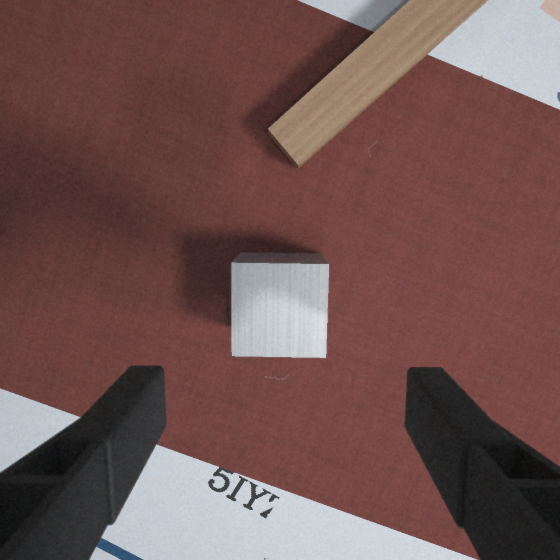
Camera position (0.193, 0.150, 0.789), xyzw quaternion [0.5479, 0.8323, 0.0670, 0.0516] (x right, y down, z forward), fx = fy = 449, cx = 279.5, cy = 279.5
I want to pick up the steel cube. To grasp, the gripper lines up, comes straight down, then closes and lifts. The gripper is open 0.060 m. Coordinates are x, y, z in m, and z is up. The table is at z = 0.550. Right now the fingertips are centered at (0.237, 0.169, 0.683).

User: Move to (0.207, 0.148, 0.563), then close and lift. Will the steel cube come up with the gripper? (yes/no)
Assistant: no

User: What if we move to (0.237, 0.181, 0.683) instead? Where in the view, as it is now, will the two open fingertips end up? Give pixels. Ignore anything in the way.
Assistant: (211, 415) and (449, 417)

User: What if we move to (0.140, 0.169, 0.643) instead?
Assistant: (312, 68) and (509, 67)

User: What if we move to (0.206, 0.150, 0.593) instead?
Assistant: (204, 231) and (341, 231)

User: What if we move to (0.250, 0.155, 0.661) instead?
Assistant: (129, 386) and (327, 387)
